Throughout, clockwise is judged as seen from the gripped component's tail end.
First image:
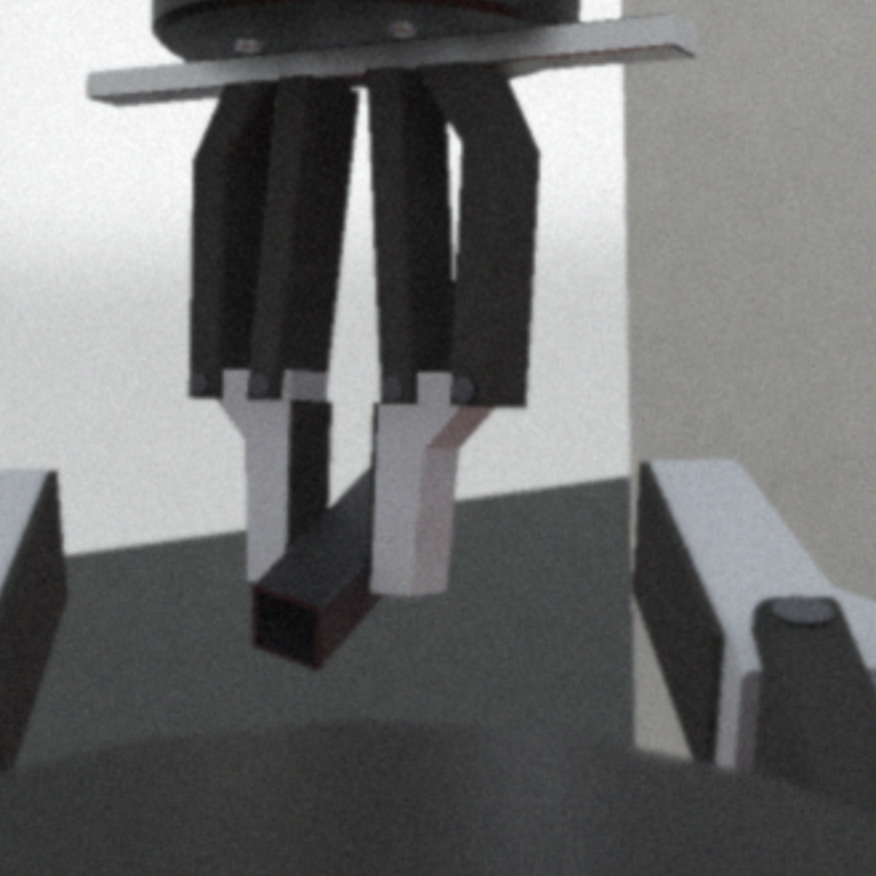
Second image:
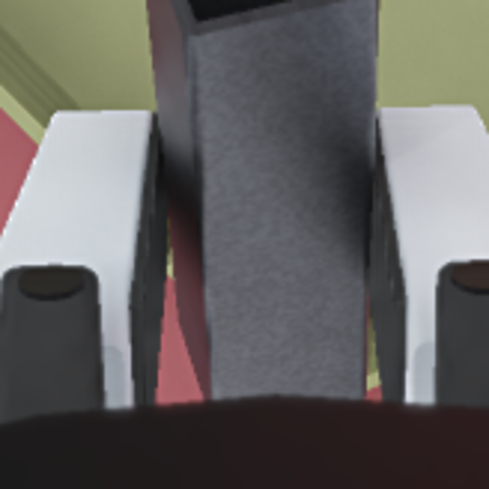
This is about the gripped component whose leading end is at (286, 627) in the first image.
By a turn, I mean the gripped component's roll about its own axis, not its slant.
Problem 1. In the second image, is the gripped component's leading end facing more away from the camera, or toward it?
away

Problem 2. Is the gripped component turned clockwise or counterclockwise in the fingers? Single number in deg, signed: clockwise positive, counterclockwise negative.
-16

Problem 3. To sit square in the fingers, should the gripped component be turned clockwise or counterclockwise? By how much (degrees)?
clockwise, 16°
